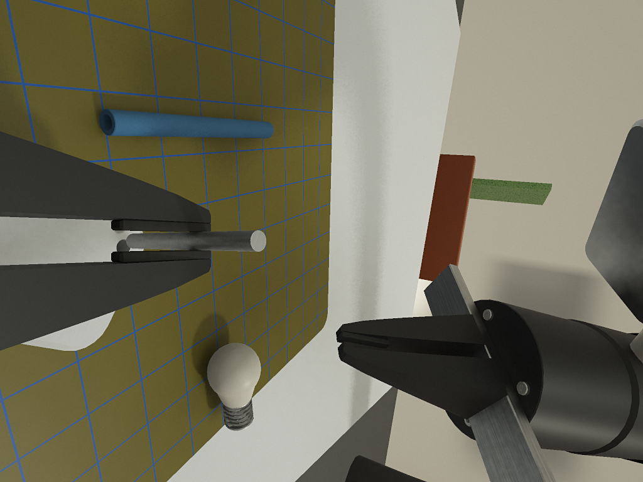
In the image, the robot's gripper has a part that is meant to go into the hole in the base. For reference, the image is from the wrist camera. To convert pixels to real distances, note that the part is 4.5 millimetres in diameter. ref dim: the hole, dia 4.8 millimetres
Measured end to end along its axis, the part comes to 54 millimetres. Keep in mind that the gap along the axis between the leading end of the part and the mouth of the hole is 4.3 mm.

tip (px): [133, 241]
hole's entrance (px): [123, 246]
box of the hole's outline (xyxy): [116, 239, 130, 254]
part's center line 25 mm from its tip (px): [181, 241]
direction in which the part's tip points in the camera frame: [-0.79, 0.00, 0.61]
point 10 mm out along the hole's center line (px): [146, 252]
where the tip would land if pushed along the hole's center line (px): [124, 238]
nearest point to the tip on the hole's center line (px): [133, 249]
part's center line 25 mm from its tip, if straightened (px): [196, 254]
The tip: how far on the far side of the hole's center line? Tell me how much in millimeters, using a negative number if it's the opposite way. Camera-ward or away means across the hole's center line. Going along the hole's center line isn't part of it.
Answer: -0.6
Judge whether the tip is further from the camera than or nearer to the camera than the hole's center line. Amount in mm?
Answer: 0.6 mm nearer
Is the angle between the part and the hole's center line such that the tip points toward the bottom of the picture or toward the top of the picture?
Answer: down
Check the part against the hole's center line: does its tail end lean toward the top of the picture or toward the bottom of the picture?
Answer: up
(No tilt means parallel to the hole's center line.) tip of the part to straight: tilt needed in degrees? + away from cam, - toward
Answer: -13°
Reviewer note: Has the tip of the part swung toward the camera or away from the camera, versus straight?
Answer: The tip has swung 13° away from the camera.
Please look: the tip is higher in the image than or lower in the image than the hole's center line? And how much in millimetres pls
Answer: 2.4 mm higher
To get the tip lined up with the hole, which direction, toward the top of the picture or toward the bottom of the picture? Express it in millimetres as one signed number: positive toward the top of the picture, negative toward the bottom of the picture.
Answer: -2.4
